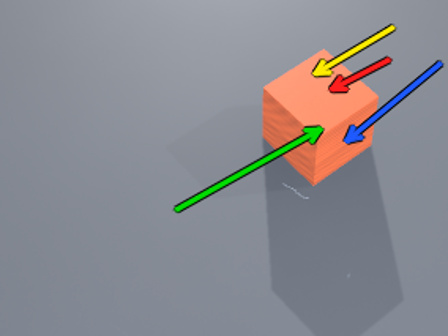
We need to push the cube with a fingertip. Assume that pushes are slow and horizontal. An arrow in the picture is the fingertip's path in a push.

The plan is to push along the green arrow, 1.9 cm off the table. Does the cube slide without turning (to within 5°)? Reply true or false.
false
